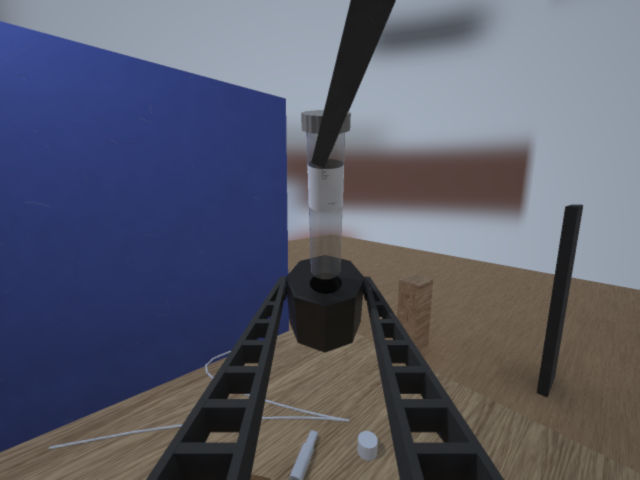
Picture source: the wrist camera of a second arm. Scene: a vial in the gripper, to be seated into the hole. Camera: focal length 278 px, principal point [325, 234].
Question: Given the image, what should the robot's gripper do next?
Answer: It's lined up and straight, so push it straight in.
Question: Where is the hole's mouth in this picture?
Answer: [325, 282]
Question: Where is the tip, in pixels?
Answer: [325, 271]
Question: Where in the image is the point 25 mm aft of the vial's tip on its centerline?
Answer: [325, 233]
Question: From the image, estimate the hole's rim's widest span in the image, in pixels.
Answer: 32 px
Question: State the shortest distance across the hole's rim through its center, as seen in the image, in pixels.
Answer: 21 px
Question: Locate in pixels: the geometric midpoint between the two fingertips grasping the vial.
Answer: [322, 155]
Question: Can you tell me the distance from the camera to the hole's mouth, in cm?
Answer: 16.9 cm
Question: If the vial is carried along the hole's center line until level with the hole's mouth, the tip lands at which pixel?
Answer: [325, 282]
